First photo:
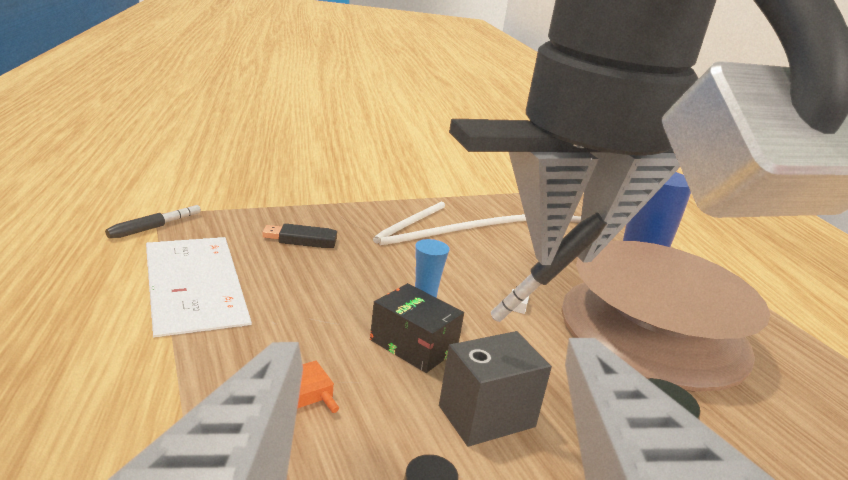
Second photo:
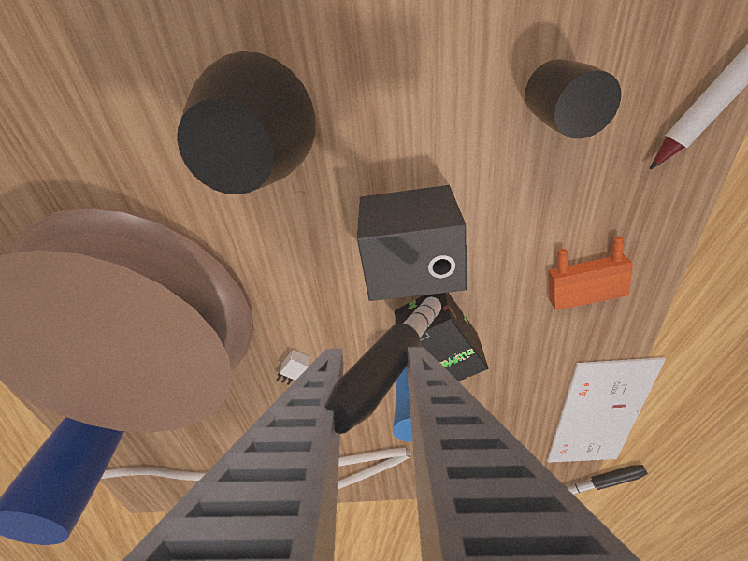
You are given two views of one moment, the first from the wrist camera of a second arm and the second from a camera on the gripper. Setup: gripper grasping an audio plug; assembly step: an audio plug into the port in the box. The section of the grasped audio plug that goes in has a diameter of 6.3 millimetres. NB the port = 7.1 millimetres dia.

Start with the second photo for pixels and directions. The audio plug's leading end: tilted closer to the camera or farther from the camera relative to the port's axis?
Farther
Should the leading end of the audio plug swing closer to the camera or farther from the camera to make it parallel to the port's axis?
Closer
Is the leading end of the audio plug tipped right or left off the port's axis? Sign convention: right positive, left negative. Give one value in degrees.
+18
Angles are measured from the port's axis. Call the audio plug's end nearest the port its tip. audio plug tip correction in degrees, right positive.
-18
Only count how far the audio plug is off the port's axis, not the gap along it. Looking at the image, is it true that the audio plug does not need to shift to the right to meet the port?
No
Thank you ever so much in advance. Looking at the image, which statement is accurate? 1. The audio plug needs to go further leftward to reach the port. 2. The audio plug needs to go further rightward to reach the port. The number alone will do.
2
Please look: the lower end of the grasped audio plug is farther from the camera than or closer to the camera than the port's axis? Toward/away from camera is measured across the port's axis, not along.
Farther
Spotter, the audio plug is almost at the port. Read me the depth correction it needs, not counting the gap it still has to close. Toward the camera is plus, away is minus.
+1.5 mm
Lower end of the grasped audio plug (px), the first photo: (494, 317)
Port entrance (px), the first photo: (479, 356)
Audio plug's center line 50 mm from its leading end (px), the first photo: (571, 246)
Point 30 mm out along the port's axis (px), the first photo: (491, 300)
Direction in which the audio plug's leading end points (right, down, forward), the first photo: [-0.58, 0.65, 0.48]
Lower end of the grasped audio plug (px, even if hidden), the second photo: (433, 305)
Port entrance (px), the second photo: (441, 266)
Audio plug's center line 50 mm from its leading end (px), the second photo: (374, 374)
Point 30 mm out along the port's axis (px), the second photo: (455, 319)
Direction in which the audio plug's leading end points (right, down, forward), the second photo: [0.40, -0.26, 0.88]
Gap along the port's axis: 18.9 mm
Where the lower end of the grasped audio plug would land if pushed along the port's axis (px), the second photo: (426, 273)
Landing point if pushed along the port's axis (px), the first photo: (487, 351)
